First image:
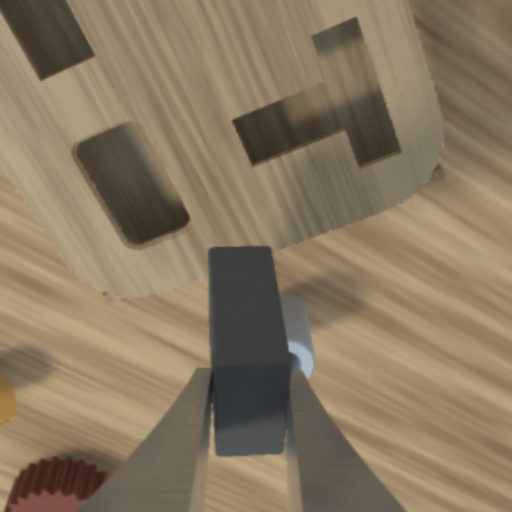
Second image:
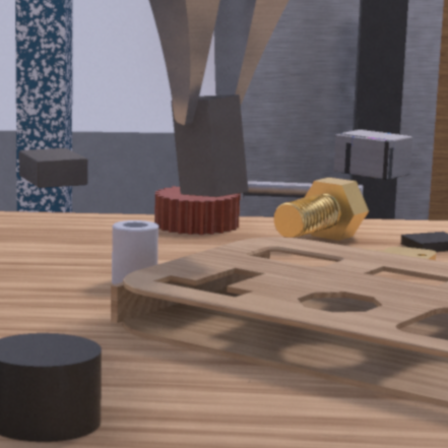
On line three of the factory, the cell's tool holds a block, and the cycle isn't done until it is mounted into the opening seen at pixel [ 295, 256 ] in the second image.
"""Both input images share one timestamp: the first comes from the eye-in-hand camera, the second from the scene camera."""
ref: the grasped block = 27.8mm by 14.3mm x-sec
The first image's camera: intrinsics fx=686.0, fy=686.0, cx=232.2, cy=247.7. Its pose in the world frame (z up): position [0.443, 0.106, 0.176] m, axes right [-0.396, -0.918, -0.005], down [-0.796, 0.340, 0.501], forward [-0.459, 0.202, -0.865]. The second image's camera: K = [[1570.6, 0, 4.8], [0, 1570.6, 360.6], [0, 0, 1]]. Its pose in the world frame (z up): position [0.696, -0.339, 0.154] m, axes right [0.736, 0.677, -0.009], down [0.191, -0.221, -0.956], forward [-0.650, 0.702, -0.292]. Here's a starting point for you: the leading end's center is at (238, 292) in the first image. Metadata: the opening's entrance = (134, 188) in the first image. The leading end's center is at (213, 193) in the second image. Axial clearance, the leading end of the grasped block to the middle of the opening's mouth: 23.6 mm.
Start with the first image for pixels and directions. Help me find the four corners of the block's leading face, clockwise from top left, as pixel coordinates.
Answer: (207, 246), (271, 244), (266, 333), (209, 335)
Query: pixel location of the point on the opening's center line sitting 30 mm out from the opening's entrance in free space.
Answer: (116, 247)
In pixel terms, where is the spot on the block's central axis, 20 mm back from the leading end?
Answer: (245, 354)
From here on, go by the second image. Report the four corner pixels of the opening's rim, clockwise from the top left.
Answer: (245, 254), (272, 245), (345, 258), (318, 267)
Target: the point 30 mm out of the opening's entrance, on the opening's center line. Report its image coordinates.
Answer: (298, 177)
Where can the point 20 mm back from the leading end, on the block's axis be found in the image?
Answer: (208, 139)
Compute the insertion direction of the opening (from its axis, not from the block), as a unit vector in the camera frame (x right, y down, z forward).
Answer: [0.01, 0.96, 0.29]
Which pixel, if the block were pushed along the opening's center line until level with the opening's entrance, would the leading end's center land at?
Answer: (212, 254)
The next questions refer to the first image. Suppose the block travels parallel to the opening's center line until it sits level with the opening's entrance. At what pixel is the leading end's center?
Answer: (238, 242)
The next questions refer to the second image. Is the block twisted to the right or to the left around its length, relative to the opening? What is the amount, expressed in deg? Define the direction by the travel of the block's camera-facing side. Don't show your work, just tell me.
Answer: 24° left
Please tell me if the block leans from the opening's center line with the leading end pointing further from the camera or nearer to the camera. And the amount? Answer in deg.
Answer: 4° nearer
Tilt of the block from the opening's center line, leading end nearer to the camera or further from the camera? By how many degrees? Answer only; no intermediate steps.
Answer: 4° nearer
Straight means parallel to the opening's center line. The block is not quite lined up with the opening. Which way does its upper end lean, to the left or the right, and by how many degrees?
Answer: To the left, 7°
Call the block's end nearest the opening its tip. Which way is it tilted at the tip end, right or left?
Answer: right
